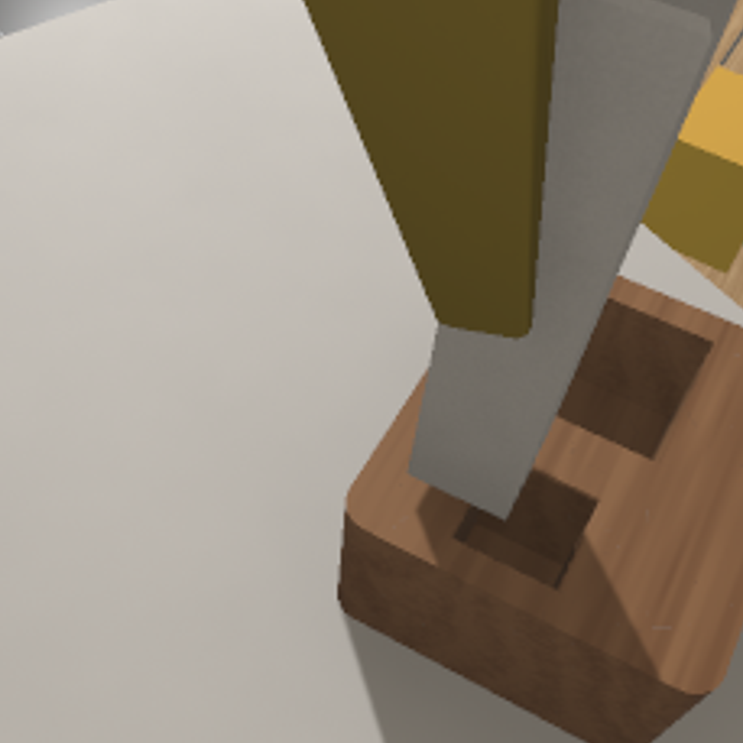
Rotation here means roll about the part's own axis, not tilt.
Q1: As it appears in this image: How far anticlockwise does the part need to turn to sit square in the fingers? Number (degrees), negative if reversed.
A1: 0
